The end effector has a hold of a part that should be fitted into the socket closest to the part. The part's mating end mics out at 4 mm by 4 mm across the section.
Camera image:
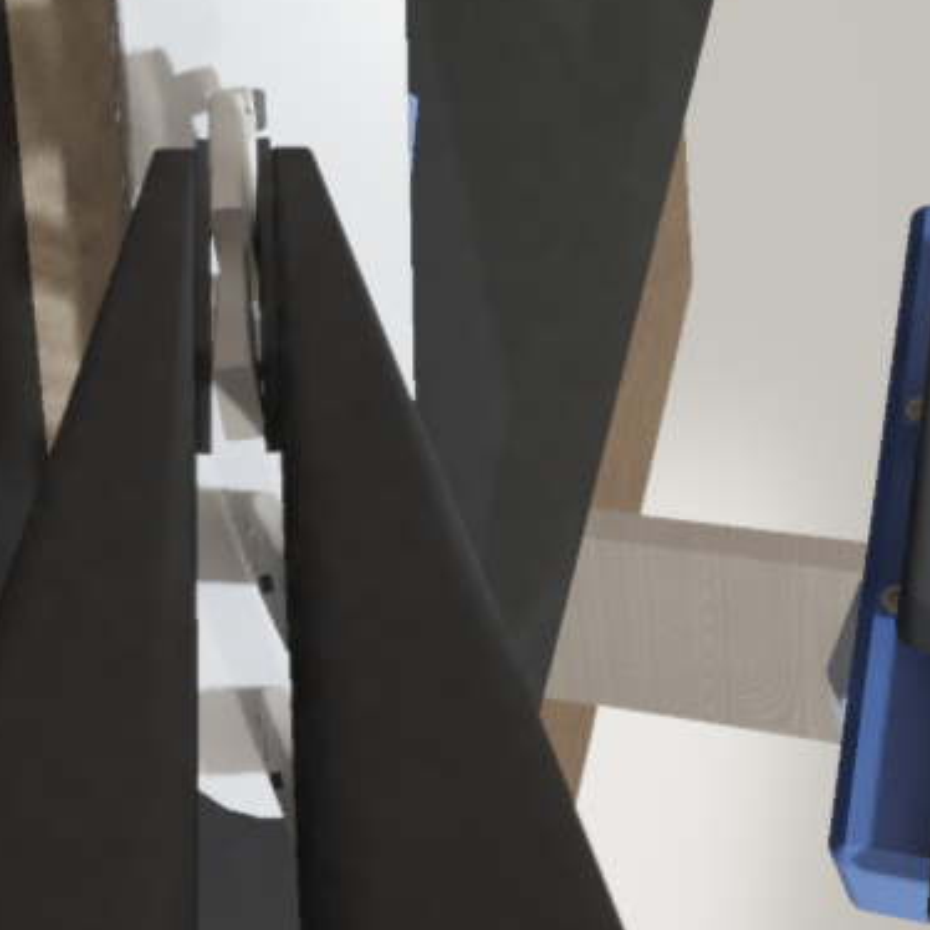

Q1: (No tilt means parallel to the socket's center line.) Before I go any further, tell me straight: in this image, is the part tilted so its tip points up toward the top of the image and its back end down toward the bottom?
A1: Yes

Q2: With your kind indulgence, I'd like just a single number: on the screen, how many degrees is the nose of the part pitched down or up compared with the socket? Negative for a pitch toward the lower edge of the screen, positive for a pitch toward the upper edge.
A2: +21°

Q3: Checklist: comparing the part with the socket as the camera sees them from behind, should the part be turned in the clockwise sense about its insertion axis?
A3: Yes

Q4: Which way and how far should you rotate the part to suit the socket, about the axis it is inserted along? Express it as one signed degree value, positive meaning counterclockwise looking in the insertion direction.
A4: -8°

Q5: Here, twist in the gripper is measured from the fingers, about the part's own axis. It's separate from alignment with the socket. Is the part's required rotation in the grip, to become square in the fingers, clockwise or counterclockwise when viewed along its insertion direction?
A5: Clockwise

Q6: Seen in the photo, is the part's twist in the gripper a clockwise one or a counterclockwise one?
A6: It's a counterclockwise twist.

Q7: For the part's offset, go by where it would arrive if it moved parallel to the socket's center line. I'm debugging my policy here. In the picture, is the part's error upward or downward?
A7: Upward

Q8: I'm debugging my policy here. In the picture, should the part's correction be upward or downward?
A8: Downward

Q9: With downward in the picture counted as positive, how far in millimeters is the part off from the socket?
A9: -2 mm

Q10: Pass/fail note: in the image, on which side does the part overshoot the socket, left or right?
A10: Left

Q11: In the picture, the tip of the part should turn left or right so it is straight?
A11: left

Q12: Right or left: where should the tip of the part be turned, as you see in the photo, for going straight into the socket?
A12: left
